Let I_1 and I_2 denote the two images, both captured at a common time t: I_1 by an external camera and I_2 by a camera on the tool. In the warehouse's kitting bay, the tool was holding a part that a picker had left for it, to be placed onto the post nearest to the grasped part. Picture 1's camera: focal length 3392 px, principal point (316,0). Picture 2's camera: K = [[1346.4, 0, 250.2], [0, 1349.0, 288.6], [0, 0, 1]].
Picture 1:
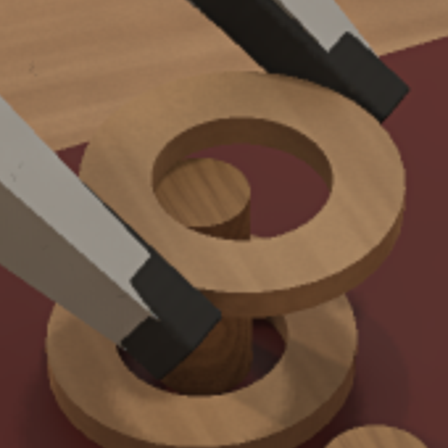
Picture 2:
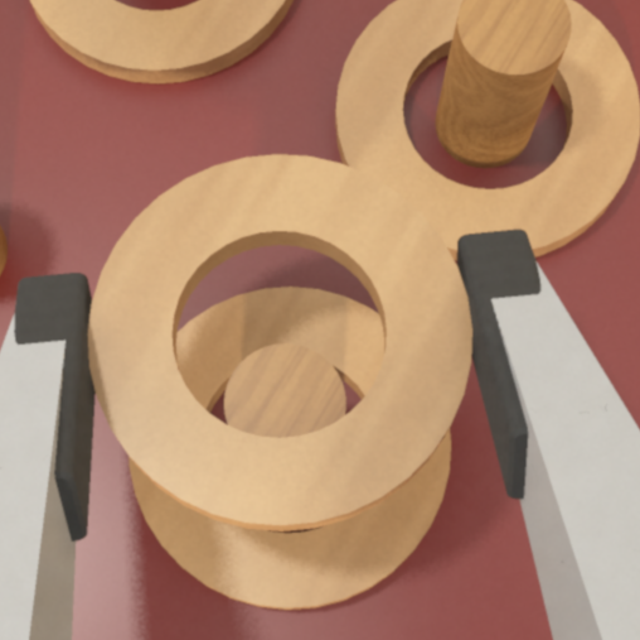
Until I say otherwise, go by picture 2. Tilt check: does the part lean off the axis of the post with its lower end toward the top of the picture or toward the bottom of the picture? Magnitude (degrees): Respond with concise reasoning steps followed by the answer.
Lower end at (279,343)
10 mm back along its center line: (278,320)
If it were straight, that would be at (278,323)
The difference has a component of 2.5 px toward the top of the picture
At about 8.1 px/mm, that's 2.5 / 8.1 = 0.3 mm
Its back end leans asin(0.3 / 10) = 2° that way, so its lower end points toward the bottom of the picture
Final answer: down, 2 degrees
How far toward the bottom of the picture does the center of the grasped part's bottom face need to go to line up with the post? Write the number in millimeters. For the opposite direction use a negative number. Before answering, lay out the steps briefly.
Lower end at (279,343), post at (285,402)
Gap along the axis ≈ 0.9 mm
Pushed straight on, it lands at (280,345)
Its miss has a component of 57.9 px toward the top of the picture
Scale that way ≈ 7.74 px/mm
Offset = 57.9 / 7.74 = 7.5 mm
Final answer: 7.5
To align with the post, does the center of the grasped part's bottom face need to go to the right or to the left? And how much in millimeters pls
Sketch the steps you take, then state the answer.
Lower end at (279,343), post at (285,402)
Gap along the axis ≈ 0.9 mm
Pushed straight on, it lands at (280,345)
Its miss has a component of 4.5 px to the left
Scale that way ≈ 7.9 px/mm
Offset = 4.5 / 7.9 = 0.6 mm
Final answer: right, 0.6 mm
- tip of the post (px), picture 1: (197,192)
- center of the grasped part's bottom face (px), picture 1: (241,204)
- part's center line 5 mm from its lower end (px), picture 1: (242,179)
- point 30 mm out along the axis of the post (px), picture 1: (193,33)
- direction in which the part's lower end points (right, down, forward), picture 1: [-0.03, 0.77, 0.64]
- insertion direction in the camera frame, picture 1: [0.00, 0.78, 0.62]
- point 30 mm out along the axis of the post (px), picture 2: (279,346)
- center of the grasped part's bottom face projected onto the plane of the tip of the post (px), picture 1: (241,209)
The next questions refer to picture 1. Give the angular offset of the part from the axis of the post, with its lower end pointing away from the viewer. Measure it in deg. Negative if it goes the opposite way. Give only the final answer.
1
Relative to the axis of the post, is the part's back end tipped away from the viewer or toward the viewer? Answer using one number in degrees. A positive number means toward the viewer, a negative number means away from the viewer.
1
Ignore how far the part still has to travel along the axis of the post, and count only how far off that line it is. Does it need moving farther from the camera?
Yes.
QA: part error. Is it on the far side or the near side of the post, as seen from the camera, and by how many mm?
Near side, 4.0 mm
